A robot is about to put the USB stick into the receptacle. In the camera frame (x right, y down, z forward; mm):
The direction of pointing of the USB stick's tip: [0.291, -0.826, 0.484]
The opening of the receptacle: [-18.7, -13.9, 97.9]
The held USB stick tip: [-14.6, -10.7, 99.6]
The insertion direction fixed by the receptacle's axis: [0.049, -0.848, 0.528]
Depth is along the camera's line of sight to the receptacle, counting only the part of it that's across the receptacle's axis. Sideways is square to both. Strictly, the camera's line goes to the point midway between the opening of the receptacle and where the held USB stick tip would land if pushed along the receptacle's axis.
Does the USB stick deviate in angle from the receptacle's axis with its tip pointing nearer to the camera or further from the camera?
Nearer

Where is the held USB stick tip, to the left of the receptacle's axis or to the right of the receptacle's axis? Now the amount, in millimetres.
Right, 5 mm

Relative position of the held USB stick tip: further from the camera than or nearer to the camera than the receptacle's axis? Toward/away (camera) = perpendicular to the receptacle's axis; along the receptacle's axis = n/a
Further

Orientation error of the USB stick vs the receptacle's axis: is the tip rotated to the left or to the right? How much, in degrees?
Right, 13°
